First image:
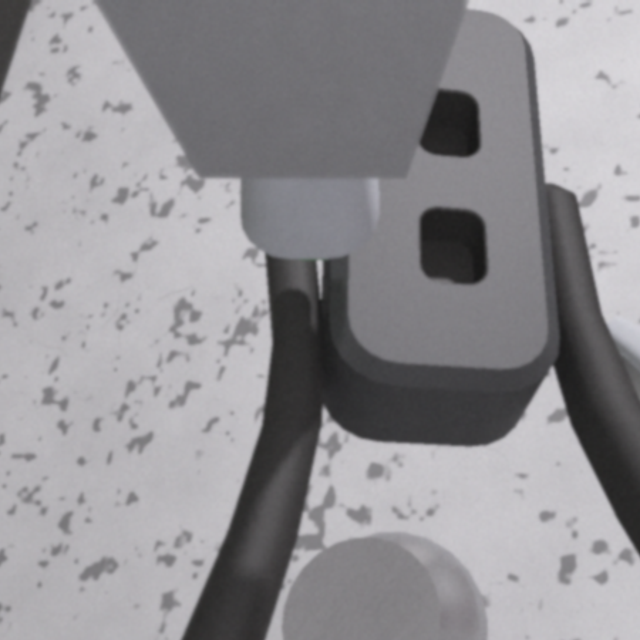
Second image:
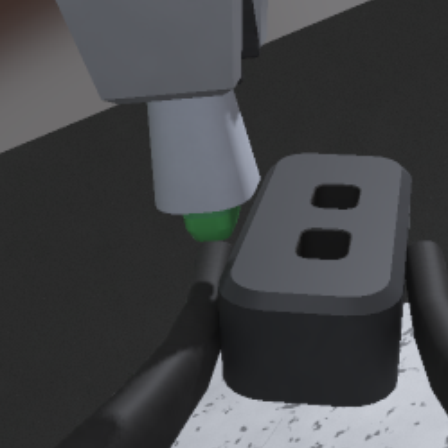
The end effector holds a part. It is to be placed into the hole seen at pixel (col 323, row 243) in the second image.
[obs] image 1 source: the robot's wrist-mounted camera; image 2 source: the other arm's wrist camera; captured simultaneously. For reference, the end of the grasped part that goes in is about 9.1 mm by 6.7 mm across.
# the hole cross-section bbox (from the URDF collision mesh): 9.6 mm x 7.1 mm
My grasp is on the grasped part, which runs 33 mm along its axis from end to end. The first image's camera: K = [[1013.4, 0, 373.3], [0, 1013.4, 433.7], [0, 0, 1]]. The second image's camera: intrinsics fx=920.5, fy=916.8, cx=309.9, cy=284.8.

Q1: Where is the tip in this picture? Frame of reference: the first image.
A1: (313, 231)

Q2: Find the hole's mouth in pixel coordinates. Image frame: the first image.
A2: (453, 245)

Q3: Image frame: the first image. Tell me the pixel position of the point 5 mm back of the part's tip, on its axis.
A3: (310, 201)

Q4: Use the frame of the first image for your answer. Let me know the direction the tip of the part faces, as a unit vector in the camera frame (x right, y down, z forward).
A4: [0.00, 0.41, 0.91]

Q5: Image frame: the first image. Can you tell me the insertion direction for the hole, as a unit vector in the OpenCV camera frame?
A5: [-0.13, 0.41, 0.90]

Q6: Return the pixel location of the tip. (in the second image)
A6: (216, 229)

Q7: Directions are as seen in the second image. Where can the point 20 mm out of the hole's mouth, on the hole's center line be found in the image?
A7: (325, 106)

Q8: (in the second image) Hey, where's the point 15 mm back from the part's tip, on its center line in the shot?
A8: (196, 129)

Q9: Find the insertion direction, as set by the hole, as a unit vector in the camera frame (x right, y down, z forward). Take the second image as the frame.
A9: [0.00, 0.88, 0.48]

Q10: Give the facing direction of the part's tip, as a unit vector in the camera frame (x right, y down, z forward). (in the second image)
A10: [0.13, 0.87, 0.47]

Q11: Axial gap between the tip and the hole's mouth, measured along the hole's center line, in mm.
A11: 1.5 mm

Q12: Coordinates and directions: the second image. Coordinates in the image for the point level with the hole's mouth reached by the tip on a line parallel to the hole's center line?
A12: (216, 239)

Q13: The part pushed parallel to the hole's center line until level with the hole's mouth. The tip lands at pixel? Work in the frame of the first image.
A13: (312, 239)

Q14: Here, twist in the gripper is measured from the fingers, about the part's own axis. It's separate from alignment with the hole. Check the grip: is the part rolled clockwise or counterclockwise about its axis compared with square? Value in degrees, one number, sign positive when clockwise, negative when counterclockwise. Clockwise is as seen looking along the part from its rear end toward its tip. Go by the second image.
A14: 0

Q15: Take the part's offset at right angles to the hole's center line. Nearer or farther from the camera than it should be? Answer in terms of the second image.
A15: farther

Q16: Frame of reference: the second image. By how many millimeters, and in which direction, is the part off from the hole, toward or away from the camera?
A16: 2.0 mm away from the camera

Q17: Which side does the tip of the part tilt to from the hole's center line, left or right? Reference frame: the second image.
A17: Right

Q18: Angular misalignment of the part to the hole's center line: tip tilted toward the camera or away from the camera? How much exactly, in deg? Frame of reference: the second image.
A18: Toward, 1 deg

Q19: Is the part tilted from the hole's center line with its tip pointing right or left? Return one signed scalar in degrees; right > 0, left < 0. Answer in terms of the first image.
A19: 7
